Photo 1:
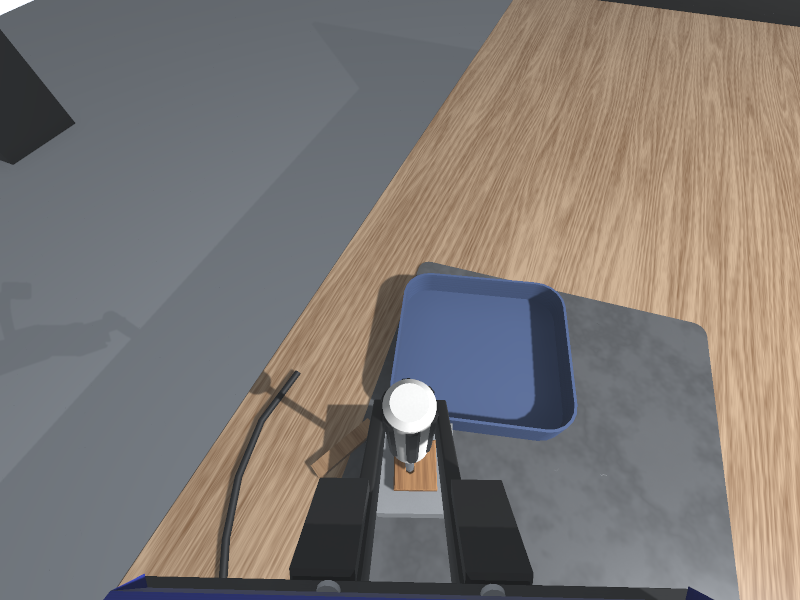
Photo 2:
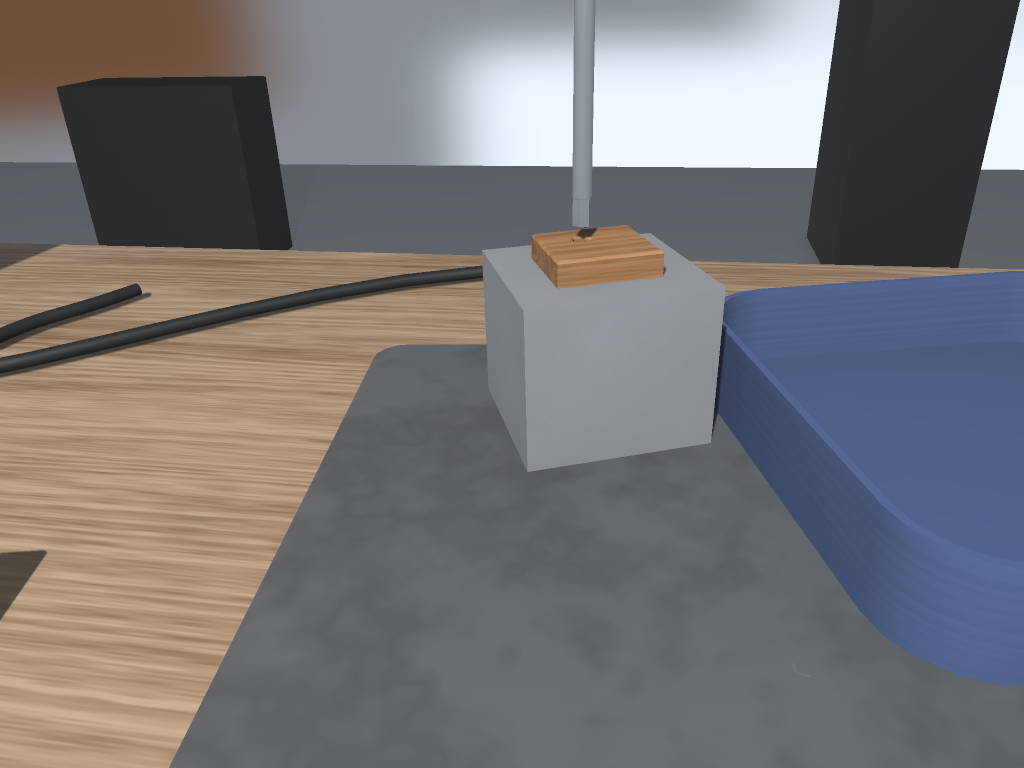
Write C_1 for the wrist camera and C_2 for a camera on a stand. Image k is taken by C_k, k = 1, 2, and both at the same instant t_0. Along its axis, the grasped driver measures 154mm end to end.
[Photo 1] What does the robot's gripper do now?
It's lined up and straight, so guide it straight in.
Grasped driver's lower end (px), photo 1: (409, 467)
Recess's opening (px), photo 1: (409, 468)
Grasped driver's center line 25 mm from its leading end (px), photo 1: (409, 461)
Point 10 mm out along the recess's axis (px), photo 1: (409, 466)
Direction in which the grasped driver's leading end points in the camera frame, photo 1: [0.03, 0.54, 0.84]
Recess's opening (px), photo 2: (581, 239)
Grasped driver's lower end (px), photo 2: (581, 226)
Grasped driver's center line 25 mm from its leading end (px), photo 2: (582, 149)
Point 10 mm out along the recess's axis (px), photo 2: (581, 210)
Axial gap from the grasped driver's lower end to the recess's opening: 4.5 mm
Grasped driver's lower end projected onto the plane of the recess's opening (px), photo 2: (581, 239)
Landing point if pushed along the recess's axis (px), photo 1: (409, 468)
